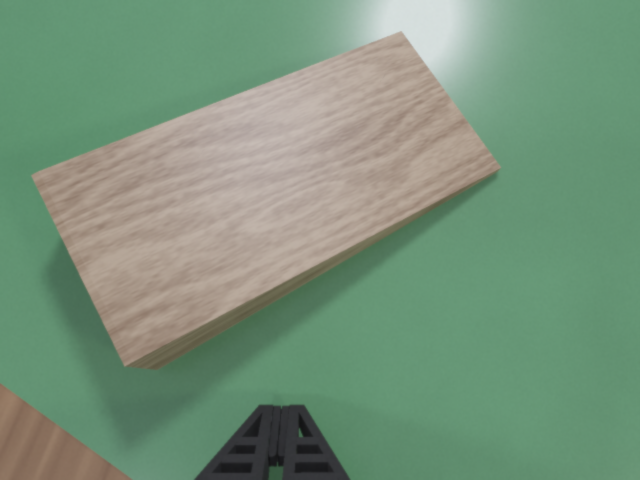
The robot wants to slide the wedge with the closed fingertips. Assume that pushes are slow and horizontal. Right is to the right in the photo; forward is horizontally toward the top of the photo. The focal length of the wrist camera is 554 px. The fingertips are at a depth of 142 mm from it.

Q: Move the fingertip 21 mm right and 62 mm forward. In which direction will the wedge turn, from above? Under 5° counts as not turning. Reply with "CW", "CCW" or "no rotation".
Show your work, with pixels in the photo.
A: The push goes from (281, 410) to (358, 183).
In the photo, it goes mostly up.
The center of mass is at (239, 204).
The push's line passes right of the center of mass.
Pushing up, right of the center of mass, turns it counterclockwise.
Answer: CCW
